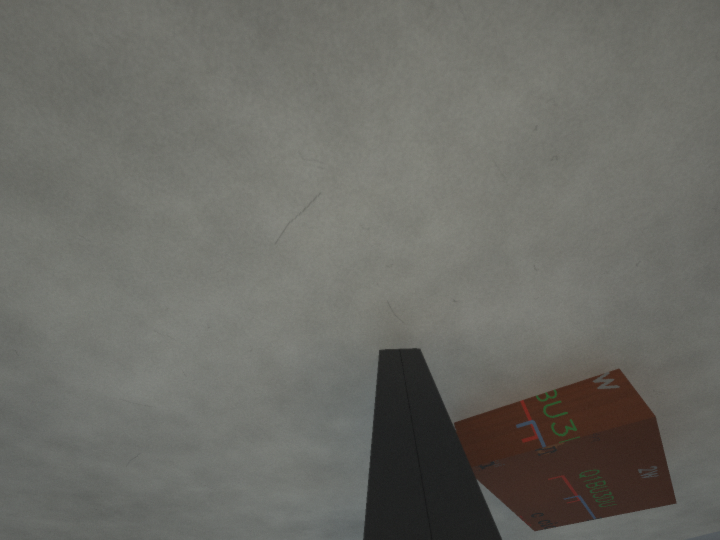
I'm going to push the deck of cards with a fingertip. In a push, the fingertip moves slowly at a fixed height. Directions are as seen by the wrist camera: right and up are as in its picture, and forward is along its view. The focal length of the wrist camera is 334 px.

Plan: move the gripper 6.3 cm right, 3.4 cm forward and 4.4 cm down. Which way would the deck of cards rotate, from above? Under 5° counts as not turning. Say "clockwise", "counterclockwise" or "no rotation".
no rotation

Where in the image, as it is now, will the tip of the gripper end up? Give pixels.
(536, 440)

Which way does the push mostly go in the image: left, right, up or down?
right
